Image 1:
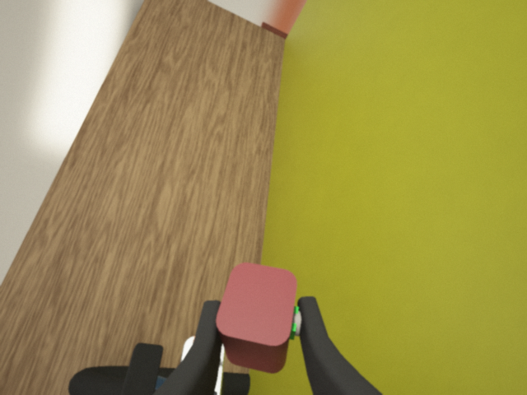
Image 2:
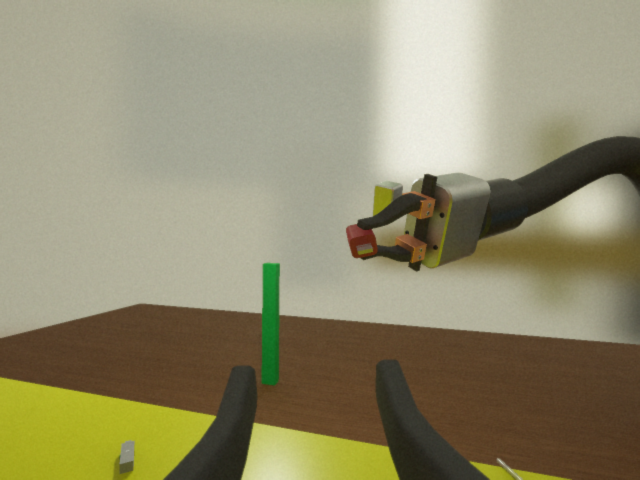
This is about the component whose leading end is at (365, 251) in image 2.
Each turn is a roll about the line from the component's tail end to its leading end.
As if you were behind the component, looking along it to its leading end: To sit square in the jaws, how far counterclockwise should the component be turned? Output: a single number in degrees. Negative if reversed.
+14
